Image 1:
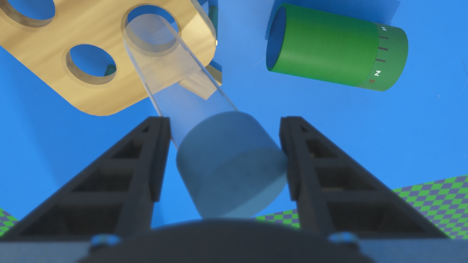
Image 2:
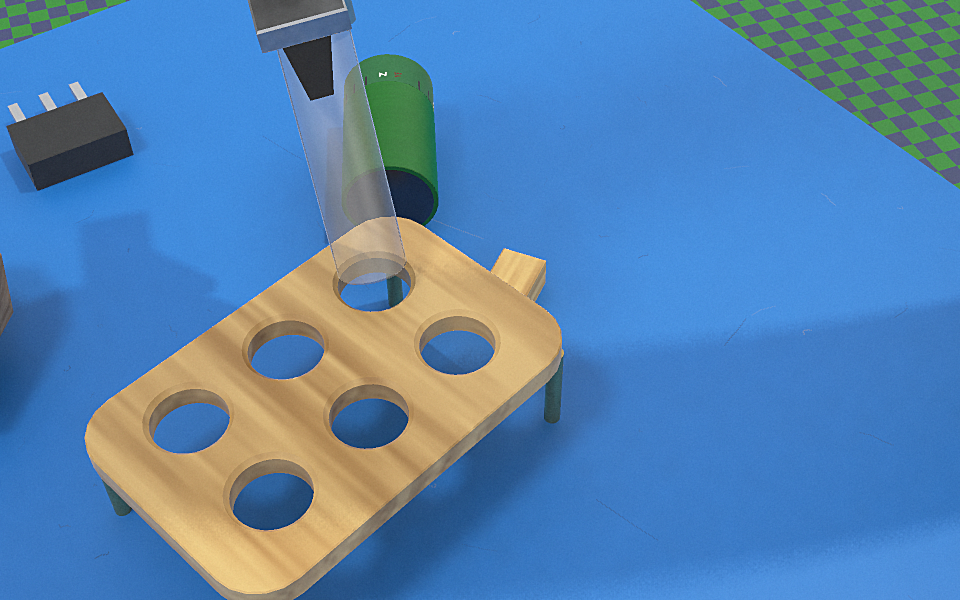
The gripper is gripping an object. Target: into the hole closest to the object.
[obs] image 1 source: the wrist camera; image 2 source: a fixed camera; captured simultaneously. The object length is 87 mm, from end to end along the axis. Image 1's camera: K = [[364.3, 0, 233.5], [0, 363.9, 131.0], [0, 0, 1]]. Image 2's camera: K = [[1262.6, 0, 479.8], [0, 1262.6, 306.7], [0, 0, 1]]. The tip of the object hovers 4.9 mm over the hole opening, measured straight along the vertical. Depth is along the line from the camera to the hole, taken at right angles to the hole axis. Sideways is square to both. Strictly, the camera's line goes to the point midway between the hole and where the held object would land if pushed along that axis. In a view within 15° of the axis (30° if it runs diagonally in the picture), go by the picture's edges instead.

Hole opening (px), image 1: [151, 31]
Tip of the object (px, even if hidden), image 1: [148, 38]
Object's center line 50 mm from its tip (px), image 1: [191, 104]
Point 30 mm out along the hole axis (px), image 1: [139, 75]
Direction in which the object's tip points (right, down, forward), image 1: [-0.43, -0.59, 0.69]
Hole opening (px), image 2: [374, 281]
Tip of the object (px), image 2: [373, 270]
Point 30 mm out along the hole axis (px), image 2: [366, 207]
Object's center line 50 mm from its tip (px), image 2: [331, 108]
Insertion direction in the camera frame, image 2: [0.01, 0.67, 0.75]
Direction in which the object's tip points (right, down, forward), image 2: [0.19, 0.88, 0.43]
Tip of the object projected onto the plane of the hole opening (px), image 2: [374, 282]
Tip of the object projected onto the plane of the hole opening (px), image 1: [150, 31]

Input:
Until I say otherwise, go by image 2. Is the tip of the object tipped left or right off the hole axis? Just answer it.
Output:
Right

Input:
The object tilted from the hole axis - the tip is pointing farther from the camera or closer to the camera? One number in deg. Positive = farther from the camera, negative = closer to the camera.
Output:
-24

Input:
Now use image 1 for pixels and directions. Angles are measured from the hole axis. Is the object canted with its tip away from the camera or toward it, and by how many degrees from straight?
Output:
Tip away from the camera, 14°
